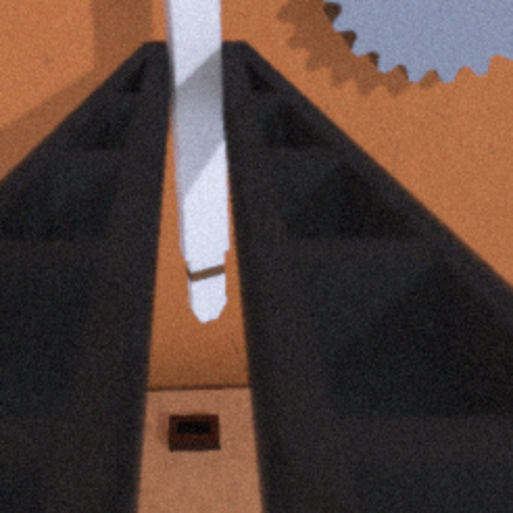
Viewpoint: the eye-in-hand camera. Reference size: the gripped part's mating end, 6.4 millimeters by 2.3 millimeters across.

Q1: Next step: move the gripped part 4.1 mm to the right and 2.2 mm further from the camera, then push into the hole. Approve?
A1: No. That move goes the wrong way. Swing the gripped part's rear end 3° nearer to the camera, pivoting on its tip. Roll it 21° clockwise, as seen from its rear end. Shift the gripped part 4.1 mm to the left and 2.2 mm further from the camera. Then push it straight in.
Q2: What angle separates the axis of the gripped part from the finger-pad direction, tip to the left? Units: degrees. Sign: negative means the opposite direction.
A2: -2
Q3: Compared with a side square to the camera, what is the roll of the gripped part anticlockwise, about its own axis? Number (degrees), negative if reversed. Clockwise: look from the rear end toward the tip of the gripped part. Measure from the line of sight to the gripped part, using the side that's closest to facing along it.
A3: 21
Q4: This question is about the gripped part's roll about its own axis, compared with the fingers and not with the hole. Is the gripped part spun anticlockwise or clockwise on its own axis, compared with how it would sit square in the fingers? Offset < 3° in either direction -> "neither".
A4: Anticlockwise
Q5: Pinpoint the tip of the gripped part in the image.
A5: (208, 318)
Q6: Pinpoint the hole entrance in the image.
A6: (193, 427)
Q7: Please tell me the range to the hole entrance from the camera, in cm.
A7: 16.1 cm
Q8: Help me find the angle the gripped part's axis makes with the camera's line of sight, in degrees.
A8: 51
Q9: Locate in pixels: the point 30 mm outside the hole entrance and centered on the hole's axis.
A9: (185, 310)
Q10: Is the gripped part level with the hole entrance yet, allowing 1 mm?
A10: No
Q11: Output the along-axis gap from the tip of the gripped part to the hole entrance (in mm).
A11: 29.7
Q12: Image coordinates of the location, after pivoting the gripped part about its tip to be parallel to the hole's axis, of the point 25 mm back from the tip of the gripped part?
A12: (202, 203)
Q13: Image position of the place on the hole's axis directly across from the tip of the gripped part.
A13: (185, 311)
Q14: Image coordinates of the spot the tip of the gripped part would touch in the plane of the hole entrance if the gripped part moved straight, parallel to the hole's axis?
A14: (214, 435)
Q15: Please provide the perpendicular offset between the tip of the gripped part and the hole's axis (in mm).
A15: 4.6
